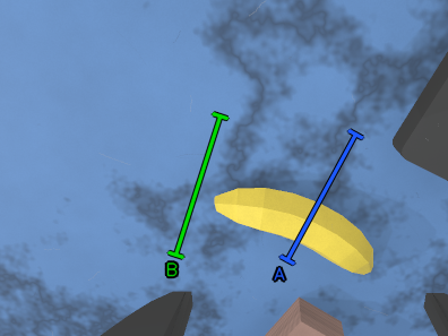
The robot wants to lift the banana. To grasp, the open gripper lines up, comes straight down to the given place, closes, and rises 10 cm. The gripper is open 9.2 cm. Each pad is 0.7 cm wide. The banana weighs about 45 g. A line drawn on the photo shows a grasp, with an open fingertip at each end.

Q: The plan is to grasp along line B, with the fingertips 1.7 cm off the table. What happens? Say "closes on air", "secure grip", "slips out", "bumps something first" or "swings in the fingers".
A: closes on air
